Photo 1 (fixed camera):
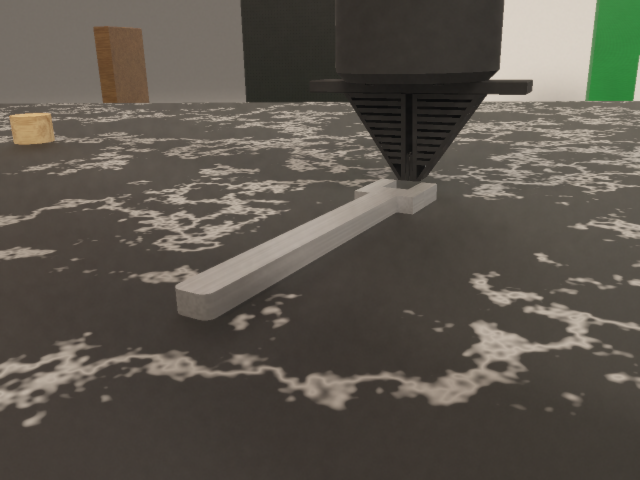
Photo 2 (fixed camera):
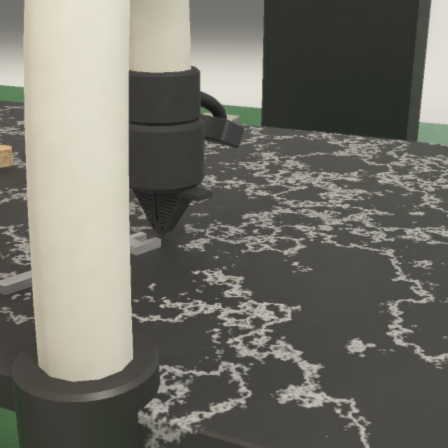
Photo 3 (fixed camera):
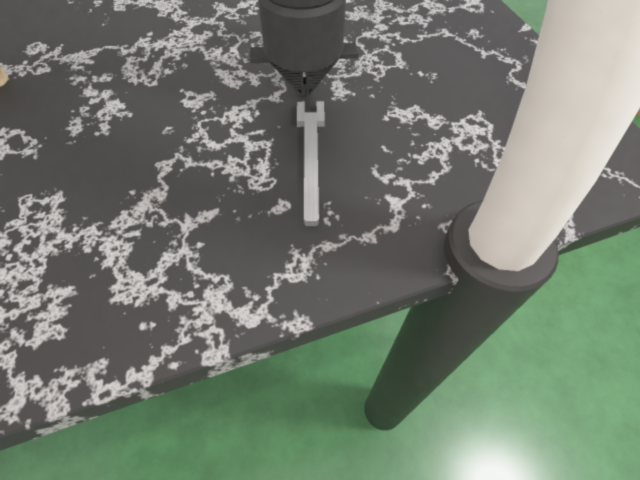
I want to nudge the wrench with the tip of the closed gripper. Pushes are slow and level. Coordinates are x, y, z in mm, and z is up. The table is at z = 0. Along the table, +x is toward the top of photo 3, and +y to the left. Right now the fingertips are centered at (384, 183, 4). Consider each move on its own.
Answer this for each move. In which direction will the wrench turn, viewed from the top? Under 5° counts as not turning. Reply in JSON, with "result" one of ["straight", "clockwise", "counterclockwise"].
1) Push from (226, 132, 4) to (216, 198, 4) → {"result": "clockwise"}
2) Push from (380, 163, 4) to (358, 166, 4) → {"result": "straight"}
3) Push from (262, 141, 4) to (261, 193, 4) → {"result": "clockwise"}
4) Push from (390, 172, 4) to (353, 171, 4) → {"result": "straight"}
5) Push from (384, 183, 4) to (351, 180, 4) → {"result": "straight"}
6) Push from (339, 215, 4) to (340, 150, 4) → {"result": "clockwise"}
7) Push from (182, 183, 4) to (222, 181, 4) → {"result": "straight"}
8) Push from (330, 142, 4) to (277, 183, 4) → {"result": "straight"}
